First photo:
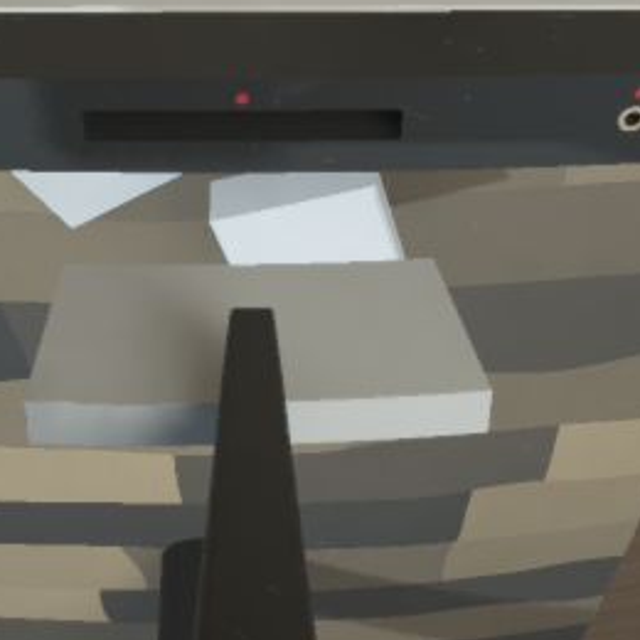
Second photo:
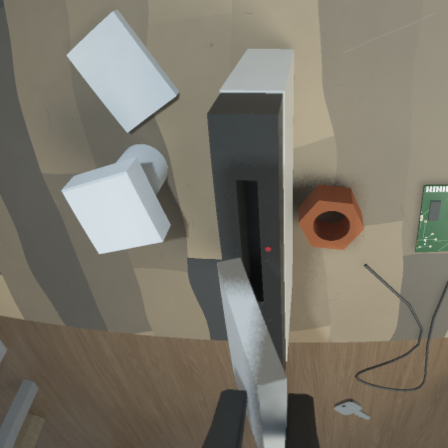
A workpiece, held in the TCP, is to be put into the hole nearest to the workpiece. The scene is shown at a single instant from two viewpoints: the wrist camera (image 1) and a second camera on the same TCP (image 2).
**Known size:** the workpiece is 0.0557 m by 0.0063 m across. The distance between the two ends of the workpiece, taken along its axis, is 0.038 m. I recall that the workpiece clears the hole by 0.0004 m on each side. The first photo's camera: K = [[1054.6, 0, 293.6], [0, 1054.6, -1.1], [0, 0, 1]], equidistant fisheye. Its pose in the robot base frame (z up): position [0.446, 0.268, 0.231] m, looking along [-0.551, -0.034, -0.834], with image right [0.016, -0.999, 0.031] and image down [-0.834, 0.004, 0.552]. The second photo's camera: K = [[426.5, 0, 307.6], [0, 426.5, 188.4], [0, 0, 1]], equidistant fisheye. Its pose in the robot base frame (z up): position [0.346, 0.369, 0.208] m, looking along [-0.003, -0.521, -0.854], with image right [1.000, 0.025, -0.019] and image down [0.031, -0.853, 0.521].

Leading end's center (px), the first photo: (249, 282)
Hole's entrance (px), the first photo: (242, 126)
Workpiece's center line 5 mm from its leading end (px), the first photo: (250, 297)
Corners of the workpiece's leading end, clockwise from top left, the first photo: (63, 264), (432, 257), (430, 293), (66, 300)
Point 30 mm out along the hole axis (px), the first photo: (241, 250)
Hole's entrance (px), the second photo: (250, 247)
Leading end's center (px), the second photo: (236, 326)
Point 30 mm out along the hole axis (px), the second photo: (239, 308)
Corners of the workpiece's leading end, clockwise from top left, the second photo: (216, 261), (240, 257), (251, 372), (234, 376)
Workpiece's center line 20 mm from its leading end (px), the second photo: (254, 380)
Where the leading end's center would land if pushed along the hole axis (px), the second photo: (250, 250)
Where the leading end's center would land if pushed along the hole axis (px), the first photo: (249, 126)

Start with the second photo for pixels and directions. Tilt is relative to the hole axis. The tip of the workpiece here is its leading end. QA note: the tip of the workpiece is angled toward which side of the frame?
Left

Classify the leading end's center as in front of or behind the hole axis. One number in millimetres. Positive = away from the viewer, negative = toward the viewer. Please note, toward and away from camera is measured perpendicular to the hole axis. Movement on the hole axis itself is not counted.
1.3

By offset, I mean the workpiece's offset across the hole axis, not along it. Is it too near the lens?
No
